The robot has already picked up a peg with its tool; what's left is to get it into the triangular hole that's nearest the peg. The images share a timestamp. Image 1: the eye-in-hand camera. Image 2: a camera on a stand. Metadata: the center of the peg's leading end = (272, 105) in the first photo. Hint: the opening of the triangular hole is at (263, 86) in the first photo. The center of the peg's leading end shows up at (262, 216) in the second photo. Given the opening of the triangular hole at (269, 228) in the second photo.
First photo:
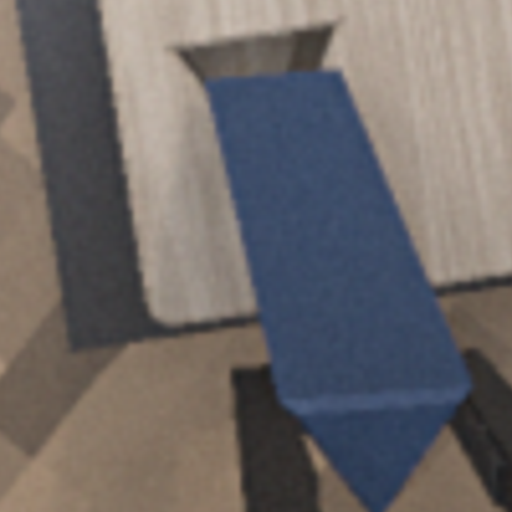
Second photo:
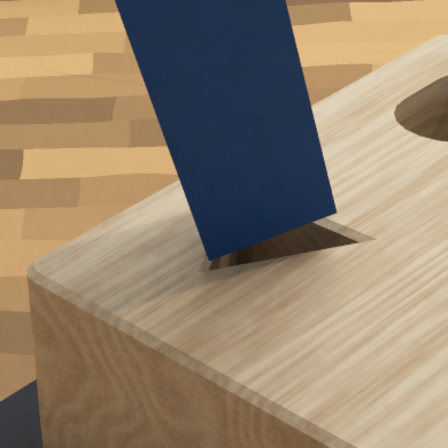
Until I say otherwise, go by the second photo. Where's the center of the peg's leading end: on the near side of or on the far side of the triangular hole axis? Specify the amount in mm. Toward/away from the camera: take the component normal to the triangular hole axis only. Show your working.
The second photo: tip at (262, 216), triangular hole at (269, 228)
The first photo: tip at (272, 105), triangular hole at (263, 86)
Let g be the gap along the axis, d the offset away from the second photo's camera, and s the offset to the right in the second photo
s ≈ -1.1 mm
In the second photo it looks 1.7 mm out along the axis: 0.85 g + 0.53 d = 1.7
In the first photo it looks 2.9 mm out along the axis: 0.21 g - 0.96 d - 0.2 s = 2.9
Solving: g = 3.3 mm, d = -2.1 mm
Answer: 2.1 mm to the near side

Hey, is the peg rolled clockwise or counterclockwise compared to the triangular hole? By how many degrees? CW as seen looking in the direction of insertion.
4° clockwise

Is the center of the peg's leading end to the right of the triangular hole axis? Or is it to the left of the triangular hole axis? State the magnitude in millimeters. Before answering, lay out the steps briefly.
Tip at (262, 216), triangular hole at (269, 228)
Gap along the axis ≈ 3.3 mm
Pushed straight in, it lands at (261, 235)
Its miss has a component of 7.1 px left
Scale that way ≈ 6.73 px/mm
Offset = 7.1 / 6.73 = 1.1 mm
Answer: 1.1 mm left

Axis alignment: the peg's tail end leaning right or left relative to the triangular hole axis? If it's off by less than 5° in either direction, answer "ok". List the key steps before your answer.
Tip at (262, 216)
30 mm back along its center line: (216, 64)
If it were straight, that would be at (269, 27)
The difference has a component of 51.3 px left
At about 7.58 px/mm, that's 51.3 / 7.58 = 6.8 mm
Its tail end leans asin(6.8 / 30) = 13° that way, so its tip points right
Answer: left

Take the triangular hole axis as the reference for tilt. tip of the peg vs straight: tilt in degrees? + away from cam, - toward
+15°

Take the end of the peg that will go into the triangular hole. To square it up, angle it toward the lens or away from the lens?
Toward the lens
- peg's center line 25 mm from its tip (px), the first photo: (304, 207)
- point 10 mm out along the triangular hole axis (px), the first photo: (272, 98)
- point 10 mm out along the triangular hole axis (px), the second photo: (271, 171)
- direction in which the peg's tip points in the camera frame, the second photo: [0.36, 0.60, 0.71]
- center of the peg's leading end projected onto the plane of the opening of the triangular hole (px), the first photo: (269, 100)
